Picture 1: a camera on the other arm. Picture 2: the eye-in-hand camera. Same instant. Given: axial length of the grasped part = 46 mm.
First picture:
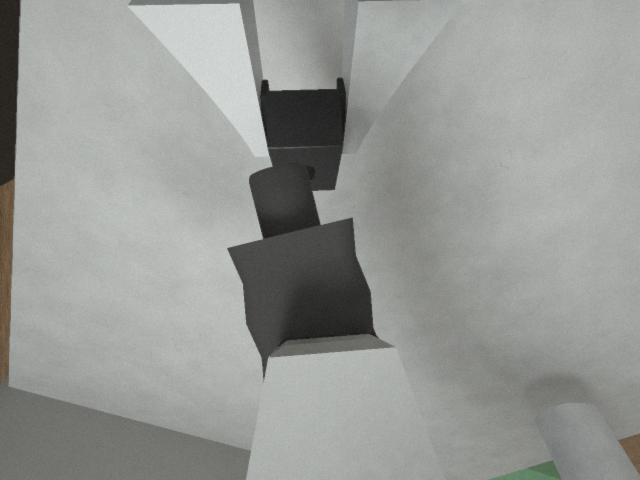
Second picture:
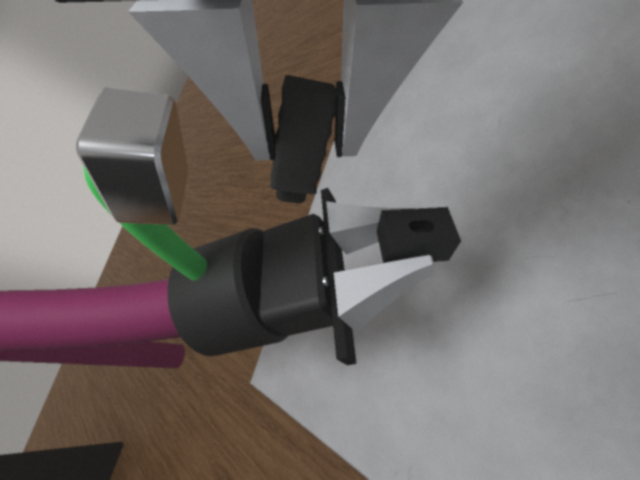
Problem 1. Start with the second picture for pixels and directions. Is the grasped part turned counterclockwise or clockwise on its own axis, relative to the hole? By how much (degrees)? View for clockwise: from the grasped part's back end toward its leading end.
0°
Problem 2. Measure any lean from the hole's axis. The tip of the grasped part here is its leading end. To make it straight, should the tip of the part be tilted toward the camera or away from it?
The tip should be tilted 15° away from the camera.
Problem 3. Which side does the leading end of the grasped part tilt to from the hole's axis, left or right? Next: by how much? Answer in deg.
left, 10°
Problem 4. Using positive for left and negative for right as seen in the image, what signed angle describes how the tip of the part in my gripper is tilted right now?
10°
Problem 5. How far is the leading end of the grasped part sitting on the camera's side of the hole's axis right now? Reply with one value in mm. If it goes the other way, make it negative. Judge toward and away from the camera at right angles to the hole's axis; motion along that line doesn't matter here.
+20
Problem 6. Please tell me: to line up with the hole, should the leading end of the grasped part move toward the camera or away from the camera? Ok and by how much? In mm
away, 20 mm
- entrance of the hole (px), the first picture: (304, 173)
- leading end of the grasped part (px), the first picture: (278, 175)
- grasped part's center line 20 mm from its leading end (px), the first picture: (314, 321)
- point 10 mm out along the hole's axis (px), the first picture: (305, 200)
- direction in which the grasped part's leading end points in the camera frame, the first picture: [-0.24, -0.97, -0.03]
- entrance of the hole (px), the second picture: (421, 226)
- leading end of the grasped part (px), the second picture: (290, 197)
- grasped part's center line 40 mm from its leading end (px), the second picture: (308, 102)
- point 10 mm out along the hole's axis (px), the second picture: (427, 213)
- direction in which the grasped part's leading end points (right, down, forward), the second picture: [-0.21, 0.72, 0.66]
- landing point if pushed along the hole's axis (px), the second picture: (295, 237)
